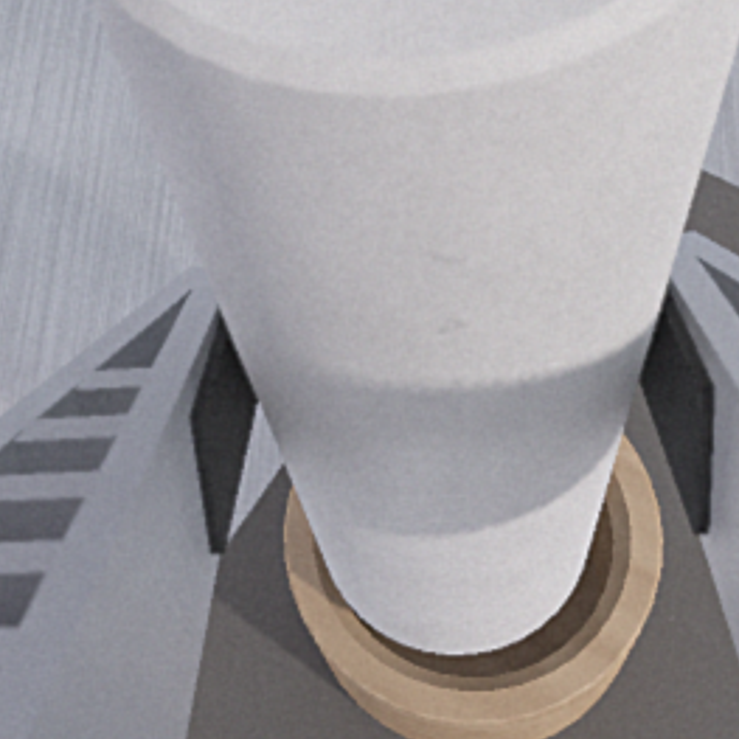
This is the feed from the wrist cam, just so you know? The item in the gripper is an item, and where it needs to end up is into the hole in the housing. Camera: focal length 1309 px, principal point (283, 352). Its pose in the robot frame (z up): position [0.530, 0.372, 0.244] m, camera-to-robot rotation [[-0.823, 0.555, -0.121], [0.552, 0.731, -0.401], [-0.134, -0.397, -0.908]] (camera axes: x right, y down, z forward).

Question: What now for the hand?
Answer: Shift the item 0.20 cm right. Then slide it straight in.
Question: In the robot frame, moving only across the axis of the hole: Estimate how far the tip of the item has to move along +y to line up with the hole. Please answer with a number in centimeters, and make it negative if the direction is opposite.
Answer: 0.12
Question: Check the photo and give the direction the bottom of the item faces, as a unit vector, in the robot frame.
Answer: [0.00, 0.00, -1.00]
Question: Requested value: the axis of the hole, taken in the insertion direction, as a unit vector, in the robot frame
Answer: [0.00, 0.00, -1.00]
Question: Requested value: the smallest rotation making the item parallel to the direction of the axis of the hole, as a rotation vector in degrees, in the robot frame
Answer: [0, 0, 0]
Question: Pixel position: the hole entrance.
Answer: (469, 530)
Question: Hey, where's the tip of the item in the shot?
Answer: (452, 519)
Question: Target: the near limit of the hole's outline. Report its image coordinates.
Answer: (475, 674)
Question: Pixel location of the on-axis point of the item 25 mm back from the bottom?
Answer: (448, 453)
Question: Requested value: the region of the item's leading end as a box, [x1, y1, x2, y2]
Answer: [320, 396, 588, 653]
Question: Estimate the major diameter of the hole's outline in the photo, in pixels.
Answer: 286
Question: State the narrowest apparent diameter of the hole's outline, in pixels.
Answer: 273
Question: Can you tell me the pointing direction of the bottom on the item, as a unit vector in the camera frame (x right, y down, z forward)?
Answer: [0.13, 0.40, 0.91]
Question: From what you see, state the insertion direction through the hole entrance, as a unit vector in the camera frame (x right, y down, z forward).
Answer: [0.13, 0.40, 0.91]
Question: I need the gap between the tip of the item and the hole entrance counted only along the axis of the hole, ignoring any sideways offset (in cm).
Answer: 0.51
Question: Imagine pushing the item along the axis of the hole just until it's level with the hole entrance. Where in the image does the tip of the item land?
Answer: (453, 530)
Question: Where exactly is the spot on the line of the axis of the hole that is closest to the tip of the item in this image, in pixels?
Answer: (469, 519)
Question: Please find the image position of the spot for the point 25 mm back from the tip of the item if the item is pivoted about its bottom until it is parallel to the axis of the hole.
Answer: (448, 453)
